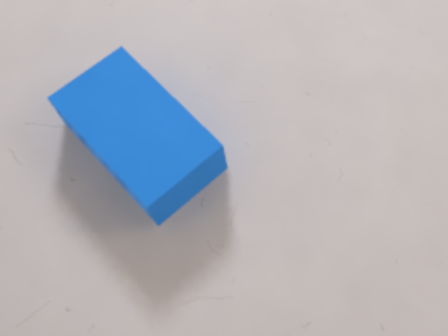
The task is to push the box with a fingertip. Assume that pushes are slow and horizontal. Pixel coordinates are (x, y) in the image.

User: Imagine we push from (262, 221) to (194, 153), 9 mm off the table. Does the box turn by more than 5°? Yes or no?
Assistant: Yes
